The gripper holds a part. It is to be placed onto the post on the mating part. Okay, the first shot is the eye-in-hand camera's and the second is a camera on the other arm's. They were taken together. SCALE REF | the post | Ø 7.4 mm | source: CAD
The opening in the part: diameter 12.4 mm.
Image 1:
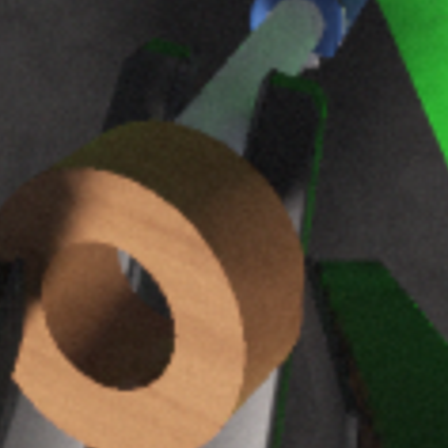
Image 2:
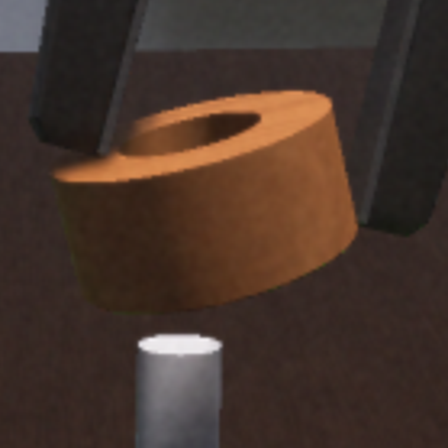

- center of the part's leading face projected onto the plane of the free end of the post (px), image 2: (217, 351)
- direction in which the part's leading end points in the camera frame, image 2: [0.22, 0.95, 0.22]
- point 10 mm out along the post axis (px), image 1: (142, 225)
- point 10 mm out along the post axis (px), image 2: (182, 231)
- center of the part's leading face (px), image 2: (219, 257)
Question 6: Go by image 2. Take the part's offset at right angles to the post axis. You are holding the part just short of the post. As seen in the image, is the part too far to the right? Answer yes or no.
Yes
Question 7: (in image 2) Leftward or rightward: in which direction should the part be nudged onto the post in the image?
Leftward
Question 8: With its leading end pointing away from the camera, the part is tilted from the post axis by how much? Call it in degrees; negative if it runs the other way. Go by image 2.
9
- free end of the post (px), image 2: (179, 344)
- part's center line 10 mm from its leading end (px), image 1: (114, 310)
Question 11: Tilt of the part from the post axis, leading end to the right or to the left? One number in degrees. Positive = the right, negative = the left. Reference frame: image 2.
15
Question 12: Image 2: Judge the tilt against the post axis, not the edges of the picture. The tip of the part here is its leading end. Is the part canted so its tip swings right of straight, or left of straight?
Right
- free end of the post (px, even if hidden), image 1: (172, 186)
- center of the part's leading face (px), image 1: (179, 256)
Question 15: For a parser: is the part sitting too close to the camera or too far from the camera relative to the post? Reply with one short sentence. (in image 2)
It is too close to the camera.
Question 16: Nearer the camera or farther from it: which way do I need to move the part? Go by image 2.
Farther from it.
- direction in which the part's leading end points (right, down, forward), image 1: [0.45, -0.19, 0.87]
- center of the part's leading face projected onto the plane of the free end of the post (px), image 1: (201, 222)
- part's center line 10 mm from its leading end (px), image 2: (192, 145)
